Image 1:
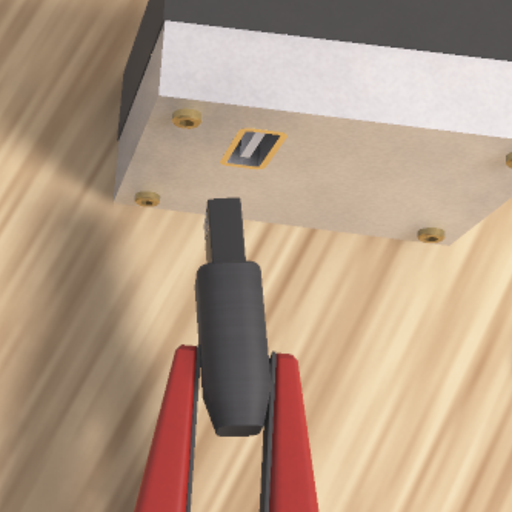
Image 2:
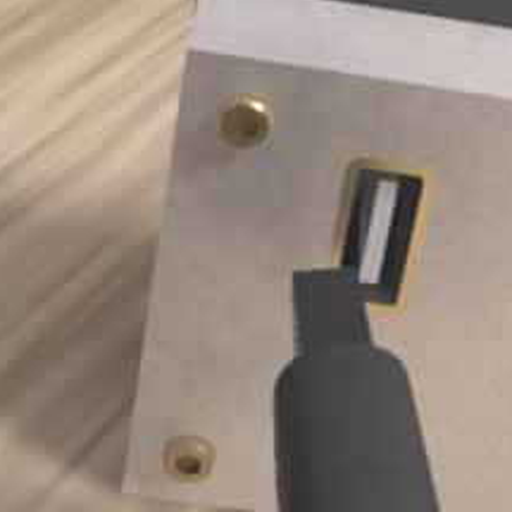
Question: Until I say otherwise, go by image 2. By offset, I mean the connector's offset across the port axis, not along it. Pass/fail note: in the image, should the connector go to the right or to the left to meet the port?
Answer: To the right

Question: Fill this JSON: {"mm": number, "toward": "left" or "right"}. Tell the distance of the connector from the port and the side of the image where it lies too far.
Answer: {"mm": 4.2, "toward": "left"}

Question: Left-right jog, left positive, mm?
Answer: -4.2 mm

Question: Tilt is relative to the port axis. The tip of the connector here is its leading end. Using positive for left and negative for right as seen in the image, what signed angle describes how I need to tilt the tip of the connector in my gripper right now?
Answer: -8°

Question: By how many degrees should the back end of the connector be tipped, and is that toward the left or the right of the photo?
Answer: 8°, toward the left.

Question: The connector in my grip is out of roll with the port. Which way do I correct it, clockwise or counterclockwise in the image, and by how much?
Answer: Clockwise, by 10°.

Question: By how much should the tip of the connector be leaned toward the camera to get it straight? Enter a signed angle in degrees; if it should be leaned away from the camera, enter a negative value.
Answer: -2°

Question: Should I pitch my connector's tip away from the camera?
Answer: Yes.

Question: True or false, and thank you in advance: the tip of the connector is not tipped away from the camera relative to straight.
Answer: True

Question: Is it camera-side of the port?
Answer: No.

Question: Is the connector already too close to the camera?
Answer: No
